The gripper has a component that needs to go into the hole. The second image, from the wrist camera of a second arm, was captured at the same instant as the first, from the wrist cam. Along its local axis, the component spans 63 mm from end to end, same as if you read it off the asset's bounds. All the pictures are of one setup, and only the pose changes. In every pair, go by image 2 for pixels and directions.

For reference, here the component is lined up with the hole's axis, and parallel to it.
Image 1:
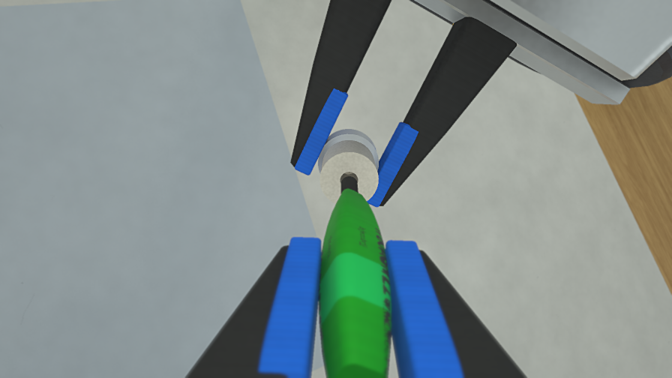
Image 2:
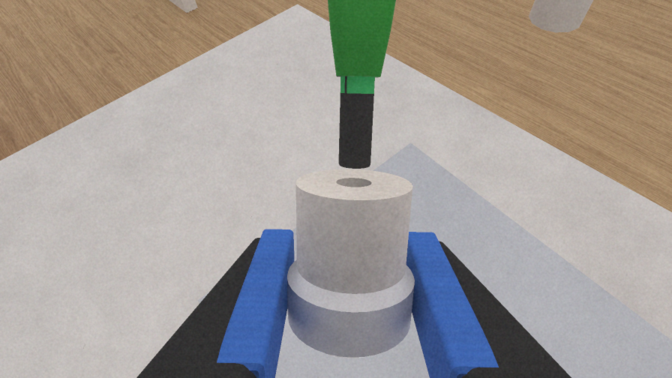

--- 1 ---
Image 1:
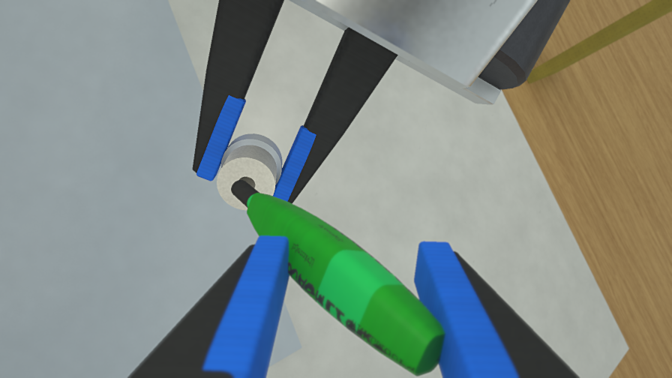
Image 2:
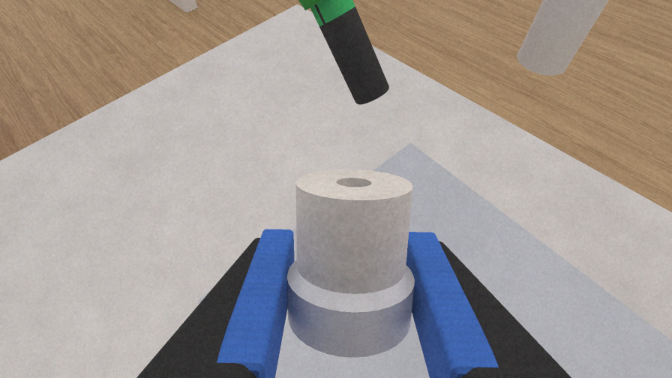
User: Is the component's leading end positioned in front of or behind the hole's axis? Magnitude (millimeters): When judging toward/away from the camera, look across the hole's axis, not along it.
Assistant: 3.6 mm in front

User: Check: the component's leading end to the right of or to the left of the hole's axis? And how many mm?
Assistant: 2.0 mm right
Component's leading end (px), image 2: [372, 95]
